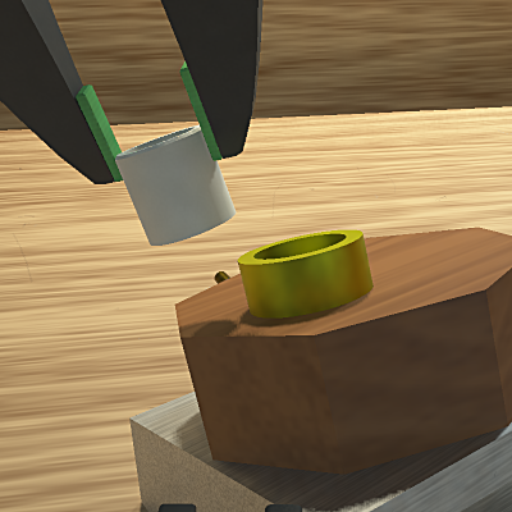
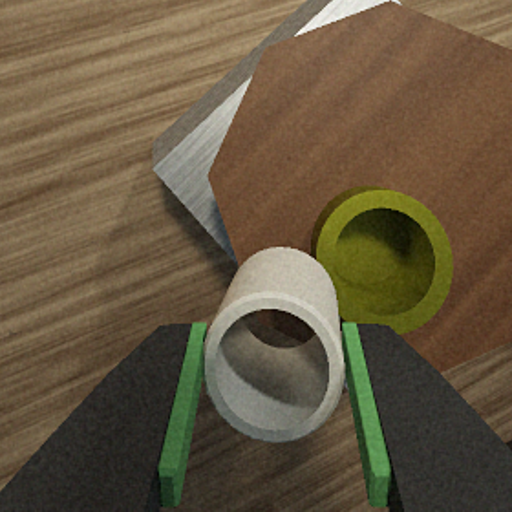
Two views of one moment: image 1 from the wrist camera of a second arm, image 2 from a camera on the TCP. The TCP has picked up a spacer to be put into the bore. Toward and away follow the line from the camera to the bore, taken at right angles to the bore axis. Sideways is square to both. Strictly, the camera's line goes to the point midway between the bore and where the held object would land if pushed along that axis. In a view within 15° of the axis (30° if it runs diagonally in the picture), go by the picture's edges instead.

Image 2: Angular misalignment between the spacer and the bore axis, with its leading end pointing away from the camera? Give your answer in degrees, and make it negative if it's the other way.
-3
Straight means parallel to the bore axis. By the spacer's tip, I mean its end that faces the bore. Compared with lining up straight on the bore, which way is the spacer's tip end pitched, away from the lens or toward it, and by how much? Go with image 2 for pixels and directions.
Toward the lens, 3°
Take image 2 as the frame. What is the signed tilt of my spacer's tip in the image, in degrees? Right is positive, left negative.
7°
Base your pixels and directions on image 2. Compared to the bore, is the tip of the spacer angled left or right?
Right.
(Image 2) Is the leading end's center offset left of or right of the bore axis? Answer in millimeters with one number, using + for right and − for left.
-24
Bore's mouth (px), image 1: (299, 246)
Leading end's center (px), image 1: (193, 227)
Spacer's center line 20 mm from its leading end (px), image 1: (162, 150)
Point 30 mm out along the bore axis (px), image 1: (273, 126)
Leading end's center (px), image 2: (282, 303)
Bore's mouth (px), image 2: (384, 260)
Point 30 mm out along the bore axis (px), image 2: (429, 305)
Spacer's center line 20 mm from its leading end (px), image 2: (273, 359)
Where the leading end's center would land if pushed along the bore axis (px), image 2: (281, 287)
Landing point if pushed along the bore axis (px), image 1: (203, 267)
